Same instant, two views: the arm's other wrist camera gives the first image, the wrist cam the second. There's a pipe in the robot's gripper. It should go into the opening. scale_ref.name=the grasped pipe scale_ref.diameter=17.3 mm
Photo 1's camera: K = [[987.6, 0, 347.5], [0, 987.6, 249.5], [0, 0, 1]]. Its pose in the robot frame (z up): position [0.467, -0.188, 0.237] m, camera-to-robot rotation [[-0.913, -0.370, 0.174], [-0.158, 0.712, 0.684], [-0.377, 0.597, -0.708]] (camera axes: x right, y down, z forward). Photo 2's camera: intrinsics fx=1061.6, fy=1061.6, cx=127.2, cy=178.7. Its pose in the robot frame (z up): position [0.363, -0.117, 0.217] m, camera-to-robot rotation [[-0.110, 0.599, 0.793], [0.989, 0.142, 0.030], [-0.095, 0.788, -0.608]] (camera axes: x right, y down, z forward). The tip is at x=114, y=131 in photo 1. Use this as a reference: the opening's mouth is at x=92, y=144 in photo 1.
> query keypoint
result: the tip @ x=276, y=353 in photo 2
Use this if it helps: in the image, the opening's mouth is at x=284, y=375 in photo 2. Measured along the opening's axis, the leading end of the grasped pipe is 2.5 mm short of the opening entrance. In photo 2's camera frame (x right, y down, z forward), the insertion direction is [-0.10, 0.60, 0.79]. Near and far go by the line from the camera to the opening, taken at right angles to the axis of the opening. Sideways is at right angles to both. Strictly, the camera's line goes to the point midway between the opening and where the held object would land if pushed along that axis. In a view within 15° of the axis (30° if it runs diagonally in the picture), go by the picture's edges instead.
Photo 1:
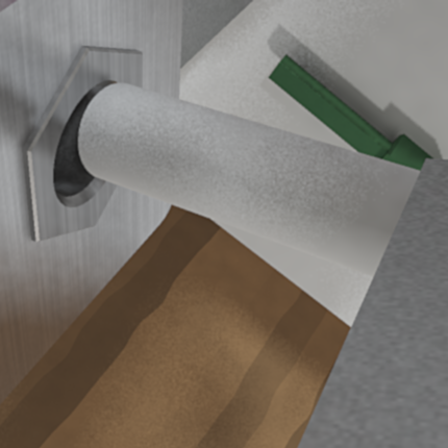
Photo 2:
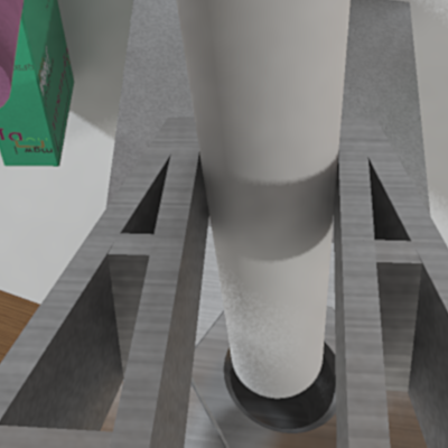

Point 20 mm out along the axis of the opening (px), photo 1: x=194, y=184
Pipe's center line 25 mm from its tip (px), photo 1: x=227, y=168
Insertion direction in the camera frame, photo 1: [-0.91, -0.36, 0.18]
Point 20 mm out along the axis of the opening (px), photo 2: x=308, y=324
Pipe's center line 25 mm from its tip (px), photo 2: x=274, y=306
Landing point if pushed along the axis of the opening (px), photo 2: x=274, y=360
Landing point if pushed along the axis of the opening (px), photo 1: x=102, y=126
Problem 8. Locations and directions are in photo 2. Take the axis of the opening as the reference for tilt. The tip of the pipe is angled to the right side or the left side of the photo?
It is angled to the right side.
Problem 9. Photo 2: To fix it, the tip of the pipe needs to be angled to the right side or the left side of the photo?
It needs to be angled to the left side.
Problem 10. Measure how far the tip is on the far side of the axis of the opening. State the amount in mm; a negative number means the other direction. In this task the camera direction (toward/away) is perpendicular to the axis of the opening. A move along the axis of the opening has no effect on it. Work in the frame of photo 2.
2.2
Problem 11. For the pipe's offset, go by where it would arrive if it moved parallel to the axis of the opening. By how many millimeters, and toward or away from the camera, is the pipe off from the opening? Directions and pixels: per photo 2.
2.2 mm away from the camera.
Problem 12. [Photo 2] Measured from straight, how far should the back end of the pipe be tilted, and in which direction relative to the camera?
14.0°, away from the camera
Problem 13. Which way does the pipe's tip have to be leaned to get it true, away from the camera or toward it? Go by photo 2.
Toward
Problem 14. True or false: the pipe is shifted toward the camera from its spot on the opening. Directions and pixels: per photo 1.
False
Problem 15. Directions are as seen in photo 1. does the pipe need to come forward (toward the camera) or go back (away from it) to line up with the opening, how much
forward, 0.9 mm
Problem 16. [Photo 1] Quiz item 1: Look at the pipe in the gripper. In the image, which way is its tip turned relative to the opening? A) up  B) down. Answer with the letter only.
B
